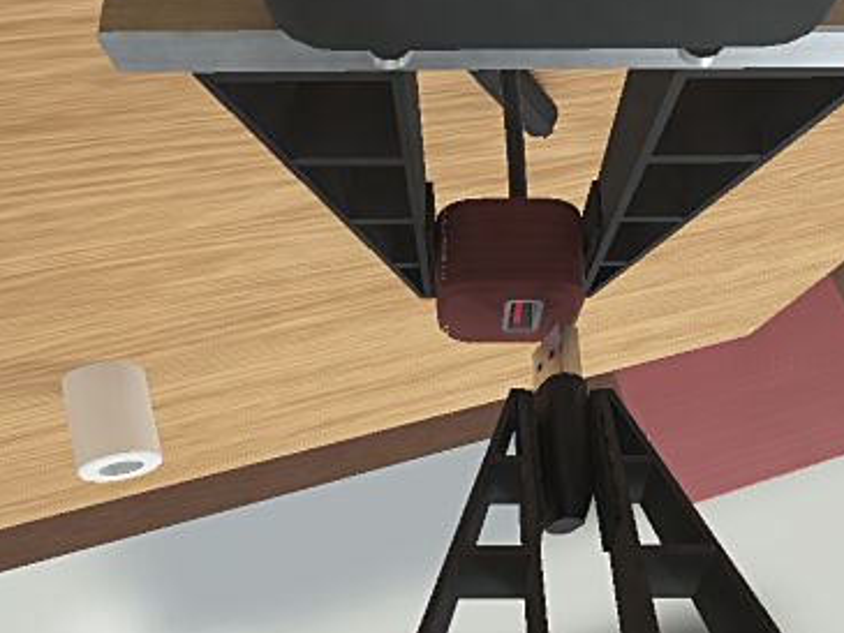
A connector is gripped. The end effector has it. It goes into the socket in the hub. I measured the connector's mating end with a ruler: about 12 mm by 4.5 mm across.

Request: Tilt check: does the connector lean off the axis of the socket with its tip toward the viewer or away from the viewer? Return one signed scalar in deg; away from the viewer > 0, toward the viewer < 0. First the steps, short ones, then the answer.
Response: If it were straight, the connector would be seen about 68° from end-on
It's seen about 55° from end-on
Its rear end leans 68 - 55 = 13° toward the viewer, so its tip points away from the viewer
Answer: 13
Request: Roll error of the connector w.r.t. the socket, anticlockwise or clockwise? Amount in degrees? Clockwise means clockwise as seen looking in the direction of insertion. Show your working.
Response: Across its tip, its midline runs from (544, 337) to (564, 342)
Matched to the socket, that would run from (543, 340) to (565, 340)
So it's rolled about 21° clockwise
Answer: Clockwise, 21 degrees
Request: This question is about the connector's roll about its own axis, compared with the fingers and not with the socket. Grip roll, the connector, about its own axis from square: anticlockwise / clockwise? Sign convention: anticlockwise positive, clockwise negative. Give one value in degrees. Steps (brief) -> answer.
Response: Across its tip, its midline runs from (544, 337) to (564, 342)
Square in the fingers, that would run from (543, 340) to (565, 340)
So it's rolled about 21° clockwise
Answer: -21
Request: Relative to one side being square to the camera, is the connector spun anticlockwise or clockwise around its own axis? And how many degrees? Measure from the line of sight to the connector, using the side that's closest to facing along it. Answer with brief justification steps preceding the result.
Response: Across its tip, its midline runs from (544, 337) to (564, 342)
Square to the camera, that would run from (543, 340) to (565, 339)
So it's rolled about 29° clockwise
Answer: Clockwise, 29 degrees
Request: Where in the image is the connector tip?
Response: (554, 340)
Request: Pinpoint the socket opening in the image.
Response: (522, 316)
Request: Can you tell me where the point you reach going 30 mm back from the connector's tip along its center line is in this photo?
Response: (561, 475)
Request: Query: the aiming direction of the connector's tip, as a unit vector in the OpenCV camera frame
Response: [0.02, -0.88, 0.48]
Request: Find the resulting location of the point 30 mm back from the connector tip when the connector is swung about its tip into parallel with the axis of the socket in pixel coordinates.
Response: (560, 485)
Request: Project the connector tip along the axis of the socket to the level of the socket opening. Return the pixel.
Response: (553, 321)
